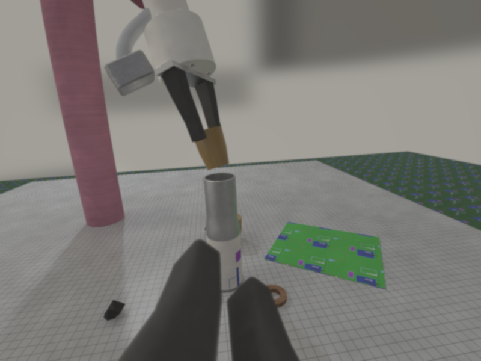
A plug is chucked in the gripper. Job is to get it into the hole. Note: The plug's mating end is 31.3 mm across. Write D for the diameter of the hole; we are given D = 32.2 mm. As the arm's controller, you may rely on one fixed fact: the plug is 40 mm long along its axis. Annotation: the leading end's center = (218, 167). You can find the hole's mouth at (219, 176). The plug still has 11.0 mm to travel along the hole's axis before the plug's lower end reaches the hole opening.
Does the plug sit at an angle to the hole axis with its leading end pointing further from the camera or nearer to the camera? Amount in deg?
13 deg nearer
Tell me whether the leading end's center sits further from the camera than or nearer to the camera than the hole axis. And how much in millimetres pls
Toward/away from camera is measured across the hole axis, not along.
Unclear from this view: probably between 3.0 mm nearer and 15.0 mm further. I'd look again from closer, or from another side.
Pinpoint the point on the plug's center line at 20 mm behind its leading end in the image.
(212, 149)
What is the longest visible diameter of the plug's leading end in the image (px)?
22
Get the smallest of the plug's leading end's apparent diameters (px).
0
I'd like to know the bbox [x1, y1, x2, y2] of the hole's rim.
[204, 173, 233, 180]
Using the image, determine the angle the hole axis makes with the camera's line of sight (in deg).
75
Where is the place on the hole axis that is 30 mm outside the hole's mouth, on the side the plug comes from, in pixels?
(217, 149)
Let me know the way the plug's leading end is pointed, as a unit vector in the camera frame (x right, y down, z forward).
[0.30, 0.95, 0.06]
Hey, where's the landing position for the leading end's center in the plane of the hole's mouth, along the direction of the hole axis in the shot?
(219, 176)
